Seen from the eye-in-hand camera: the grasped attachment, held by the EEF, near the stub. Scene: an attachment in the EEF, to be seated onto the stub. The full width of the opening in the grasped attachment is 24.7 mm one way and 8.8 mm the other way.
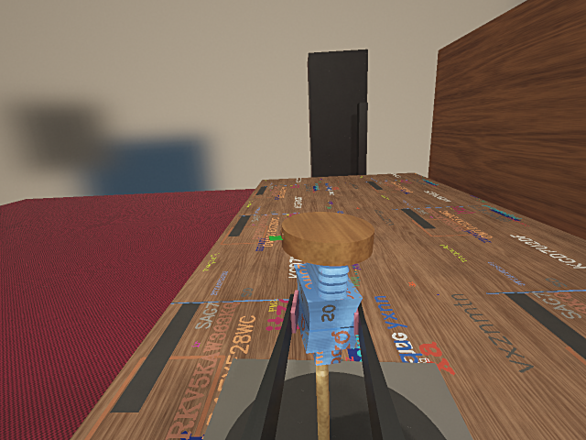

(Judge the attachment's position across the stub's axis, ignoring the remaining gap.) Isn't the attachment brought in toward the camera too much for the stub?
No
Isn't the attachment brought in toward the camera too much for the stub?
No
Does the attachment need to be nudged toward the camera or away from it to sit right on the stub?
Toward it
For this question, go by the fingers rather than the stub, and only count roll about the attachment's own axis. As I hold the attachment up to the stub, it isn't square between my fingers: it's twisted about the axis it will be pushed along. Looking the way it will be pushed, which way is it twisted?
Counterclockwise
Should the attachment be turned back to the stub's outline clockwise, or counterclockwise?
clockwise
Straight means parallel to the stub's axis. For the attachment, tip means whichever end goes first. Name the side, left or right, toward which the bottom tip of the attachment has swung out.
left
